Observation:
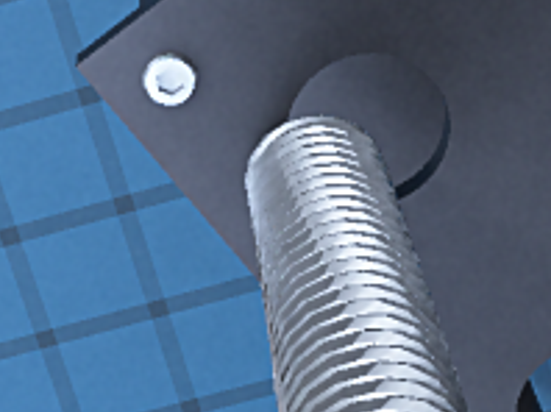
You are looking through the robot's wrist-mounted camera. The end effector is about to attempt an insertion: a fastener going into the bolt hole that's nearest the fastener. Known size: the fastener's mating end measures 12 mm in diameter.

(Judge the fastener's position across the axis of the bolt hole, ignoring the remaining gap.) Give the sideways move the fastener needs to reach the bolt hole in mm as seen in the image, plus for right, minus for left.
+5 mm
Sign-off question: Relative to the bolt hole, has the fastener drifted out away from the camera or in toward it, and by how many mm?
Out away from the camera, 2 mm
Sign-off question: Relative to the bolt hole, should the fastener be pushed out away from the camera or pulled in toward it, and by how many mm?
In toward the camera, 2 mm
